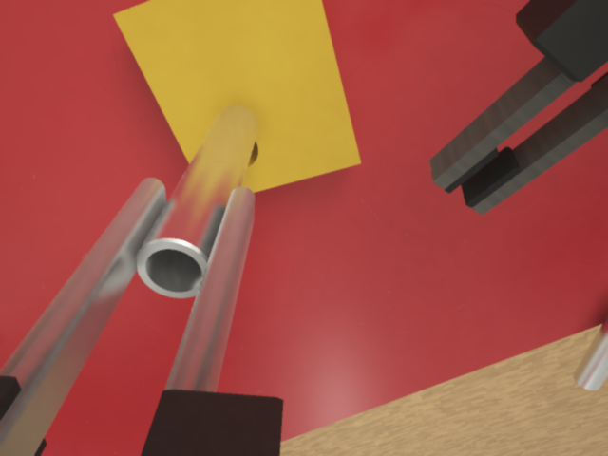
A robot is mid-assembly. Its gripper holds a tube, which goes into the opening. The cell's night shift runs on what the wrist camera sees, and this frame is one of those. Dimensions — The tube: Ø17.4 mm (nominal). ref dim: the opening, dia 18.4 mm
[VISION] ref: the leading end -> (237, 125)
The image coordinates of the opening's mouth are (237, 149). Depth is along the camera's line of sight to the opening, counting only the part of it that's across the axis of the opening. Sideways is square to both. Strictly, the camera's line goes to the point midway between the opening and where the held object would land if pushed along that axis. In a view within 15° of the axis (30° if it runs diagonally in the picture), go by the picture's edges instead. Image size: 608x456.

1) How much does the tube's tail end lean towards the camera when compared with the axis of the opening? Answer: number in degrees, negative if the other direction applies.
1
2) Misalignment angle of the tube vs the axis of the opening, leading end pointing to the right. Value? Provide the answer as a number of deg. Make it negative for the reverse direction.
2
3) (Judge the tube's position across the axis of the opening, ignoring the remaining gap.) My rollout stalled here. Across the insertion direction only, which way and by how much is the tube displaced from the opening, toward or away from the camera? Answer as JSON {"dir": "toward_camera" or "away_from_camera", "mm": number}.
{"dir": "toward_camera", "mm": 12}
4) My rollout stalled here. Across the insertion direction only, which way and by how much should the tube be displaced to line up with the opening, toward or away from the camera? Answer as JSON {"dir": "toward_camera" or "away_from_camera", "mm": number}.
{"dir": "away_from_camera", "mm": 12}
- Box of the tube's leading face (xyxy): [216, 104, 258, 145]
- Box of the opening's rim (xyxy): [216, 130, 258, 168]
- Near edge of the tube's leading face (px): (243, 106)
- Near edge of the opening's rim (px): (243, 131)
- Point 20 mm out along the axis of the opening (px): (231, 171)
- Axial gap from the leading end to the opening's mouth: 4 mm
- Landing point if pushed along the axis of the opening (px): (238, 122)
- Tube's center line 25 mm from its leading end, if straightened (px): (228, 151)
